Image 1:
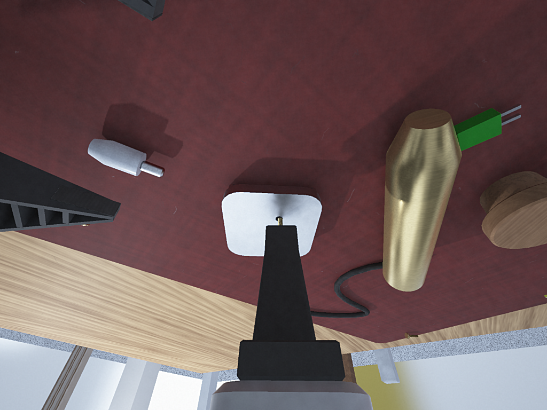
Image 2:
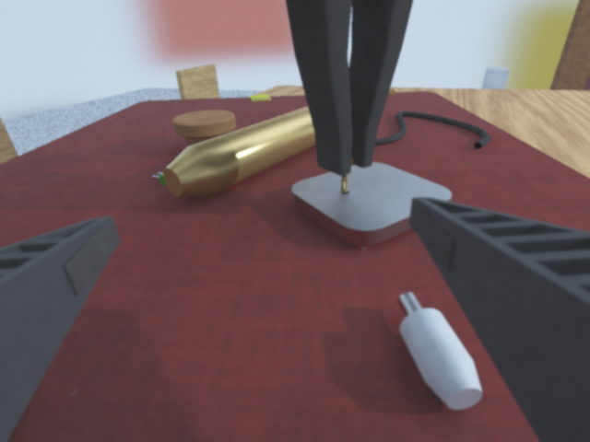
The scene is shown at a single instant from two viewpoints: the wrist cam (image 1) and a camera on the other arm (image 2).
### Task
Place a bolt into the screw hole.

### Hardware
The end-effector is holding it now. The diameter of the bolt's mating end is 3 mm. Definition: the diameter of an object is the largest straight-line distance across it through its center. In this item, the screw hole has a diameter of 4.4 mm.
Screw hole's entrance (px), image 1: (279, 218)
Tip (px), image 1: (280, 219)
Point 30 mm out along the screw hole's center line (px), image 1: (279, 262)
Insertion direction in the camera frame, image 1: [0.01, -0.71, 0.71]
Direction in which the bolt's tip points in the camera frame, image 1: [0.01, -0.71, 0.71]
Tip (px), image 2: (344, 191)
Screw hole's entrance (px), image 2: (344, 192)
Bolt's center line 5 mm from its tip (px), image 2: (344, 181)
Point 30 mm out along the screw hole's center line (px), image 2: (347, 130)
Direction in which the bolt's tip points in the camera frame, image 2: [0.04, 0.86, 0.50]
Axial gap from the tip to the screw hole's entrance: 0 mm
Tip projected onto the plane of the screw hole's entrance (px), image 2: (344, 191)
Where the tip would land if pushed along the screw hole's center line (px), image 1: (280, 218)
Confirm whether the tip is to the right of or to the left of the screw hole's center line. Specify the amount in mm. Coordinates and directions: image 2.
0 mm
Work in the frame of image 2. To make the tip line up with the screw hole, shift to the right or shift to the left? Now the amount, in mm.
0 mm
